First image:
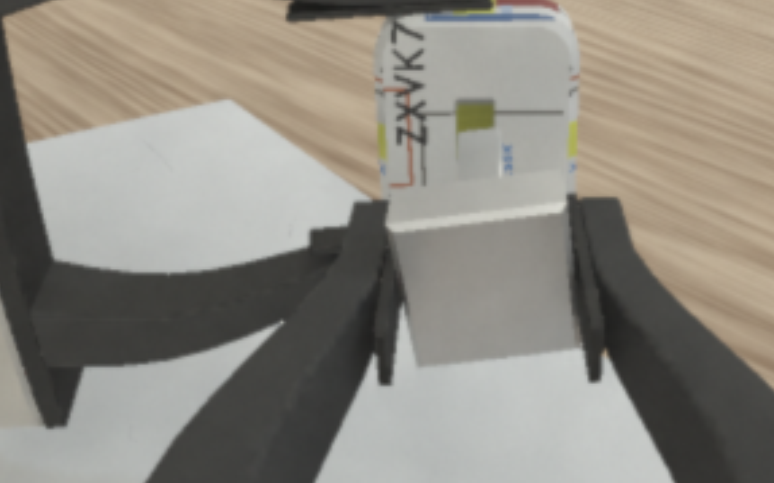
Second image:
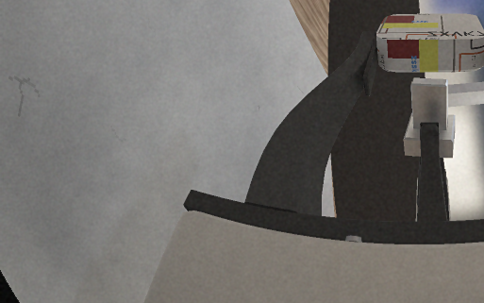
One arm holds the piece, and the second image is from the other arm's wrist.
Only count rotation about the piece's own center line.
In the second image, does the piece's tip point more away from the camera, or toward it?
toward

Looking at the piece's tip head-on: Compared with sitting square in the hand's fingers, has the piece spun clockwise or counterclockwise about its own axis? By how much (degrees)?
clockwise, 7°
